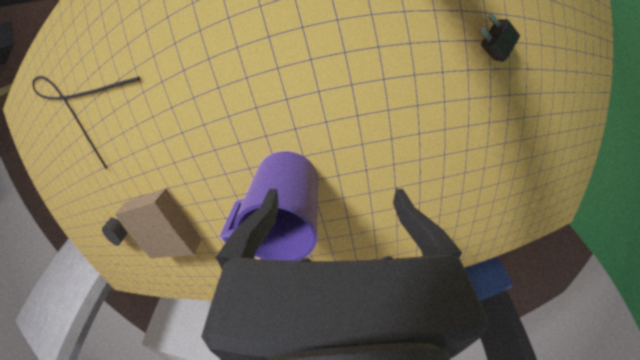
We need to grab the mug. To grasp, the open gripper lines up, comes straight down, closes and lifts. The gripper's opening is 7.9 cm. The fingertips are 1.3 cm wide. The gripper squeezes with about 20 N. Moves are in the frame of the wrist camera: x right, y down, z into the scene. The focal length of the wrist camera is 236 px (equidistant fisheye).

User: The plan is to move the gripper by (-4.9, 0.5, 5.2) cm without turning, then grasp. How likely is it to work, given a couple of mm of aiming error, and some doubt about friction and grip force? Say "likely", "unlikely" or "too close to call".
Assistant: too close to call

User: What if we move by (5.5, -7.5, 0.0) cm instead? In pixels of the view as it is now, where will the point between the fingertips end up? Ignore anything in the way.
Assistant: (409, 93)

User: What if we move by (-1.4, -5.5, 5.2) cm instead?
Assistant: (317, 131)
